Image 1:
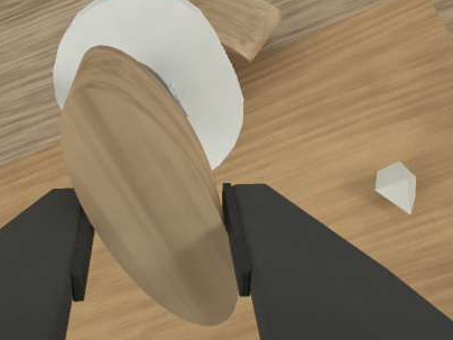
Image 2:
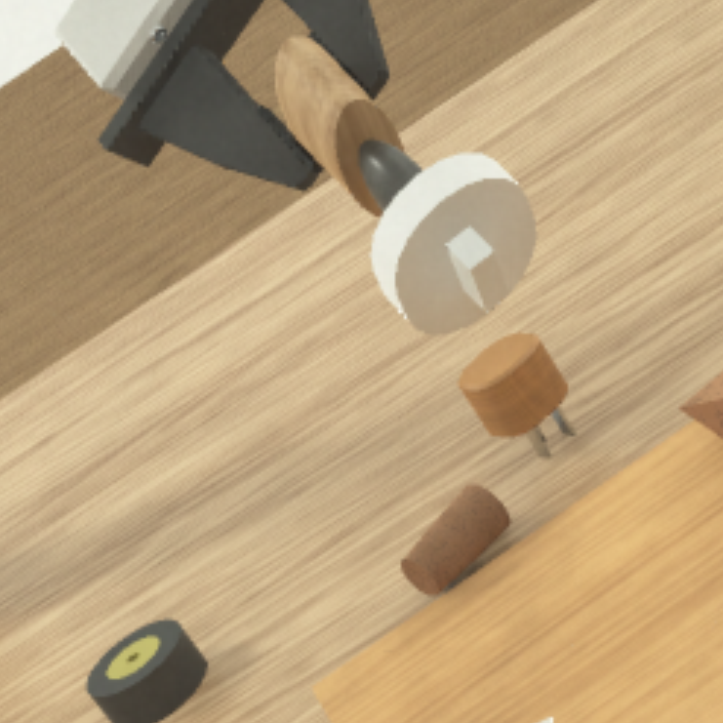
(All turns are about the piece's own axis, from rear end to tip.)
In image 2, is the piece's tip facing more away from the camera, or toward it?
toward
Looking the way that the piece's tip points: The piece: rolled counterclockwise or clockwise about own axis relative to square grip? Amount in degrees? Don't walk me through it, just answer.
counterclockwise, 27°
